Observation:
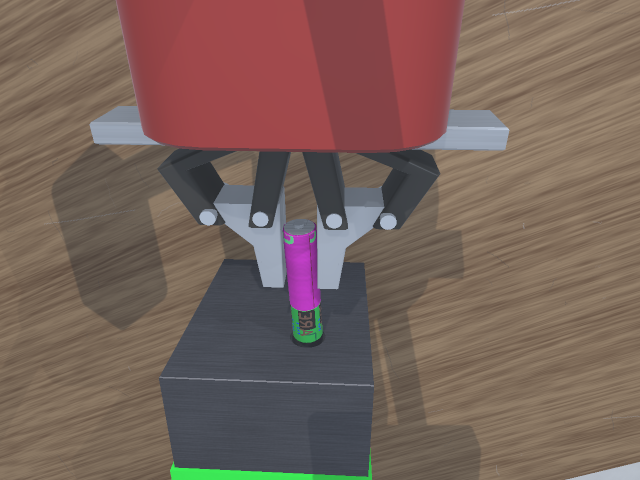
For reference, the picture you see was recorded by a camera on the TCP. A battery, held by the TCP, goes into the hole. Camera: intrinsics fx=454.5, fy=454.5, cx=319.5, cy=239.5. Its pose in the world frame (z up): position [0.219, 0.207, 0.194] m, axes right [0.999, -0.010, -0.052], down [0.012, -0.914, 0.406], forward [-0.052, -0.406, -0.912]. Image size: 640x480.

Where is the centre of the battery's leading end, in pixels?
(307, 332)
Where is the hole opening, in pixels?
(307, 336)
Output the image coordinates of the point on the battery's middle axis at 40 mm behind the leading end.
(300, 237)
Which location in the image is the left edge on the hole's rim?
(291, 336)
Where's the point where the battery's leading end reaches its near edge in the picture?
(308, 343)
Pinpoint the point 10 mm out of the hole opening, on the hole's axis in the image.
(307, 312)
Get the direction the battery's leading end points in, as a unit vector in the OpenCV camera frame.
[0.05, 0.84, 0.53]
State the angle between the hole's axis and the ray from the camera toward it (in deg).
54°
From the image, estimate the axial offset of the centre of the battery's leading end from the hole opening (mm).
0.9 mm
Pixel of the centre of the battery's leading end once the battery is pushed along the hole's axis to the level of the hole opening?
(308, 334)
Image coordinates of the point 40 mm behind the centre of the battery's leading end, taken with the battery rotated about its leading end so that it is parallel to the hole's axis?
(306, 229)
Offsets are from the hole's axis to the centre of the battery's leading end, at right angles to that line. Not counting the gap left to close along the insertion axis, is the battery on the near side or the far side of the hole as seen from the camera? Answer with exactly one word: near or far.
far
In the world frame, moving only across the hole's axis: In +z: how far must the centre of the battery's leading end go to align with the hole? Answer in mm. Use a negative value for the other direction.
1.0
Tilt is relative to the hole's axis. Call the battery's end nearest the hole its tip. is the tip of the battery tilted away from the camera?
yes
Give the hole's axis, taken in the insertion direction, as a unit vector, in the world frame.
[-0.01, -1.00, 0.00]
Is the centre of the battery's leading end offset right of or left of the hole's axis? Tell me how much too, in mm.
Right, 0.1 mm
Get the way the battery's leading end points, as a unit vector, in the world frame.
[0.03, -0.99, -0.15]
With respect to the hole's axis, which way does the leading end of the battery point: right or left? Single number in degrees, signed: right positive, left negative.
3
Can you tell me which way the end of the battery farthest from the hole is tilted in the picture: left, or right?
Left
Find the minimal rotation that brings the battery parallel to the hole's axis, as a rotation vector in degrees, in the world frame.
[-8, 0, -2]
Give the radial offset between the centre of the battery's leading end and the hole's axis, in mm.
1.0 mm
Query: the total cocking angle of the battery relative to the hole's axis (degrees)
9°
